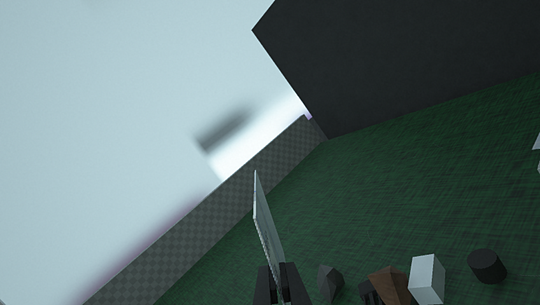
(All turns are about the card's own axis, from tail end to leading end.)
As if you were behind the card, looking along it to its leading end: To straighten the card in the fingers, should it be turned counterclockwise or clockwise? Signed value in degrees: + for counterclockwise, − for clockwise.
-11
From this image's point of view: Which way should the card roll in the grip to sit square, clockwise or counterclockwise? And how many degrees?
clockwise, 11°
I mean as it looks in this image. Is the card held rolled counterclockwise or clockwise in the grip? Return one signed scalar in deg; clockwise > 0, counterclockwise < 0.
-11
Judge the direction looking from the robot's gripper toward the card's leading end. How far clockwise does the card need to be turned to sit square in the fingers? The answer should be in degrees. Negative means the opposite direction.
+11
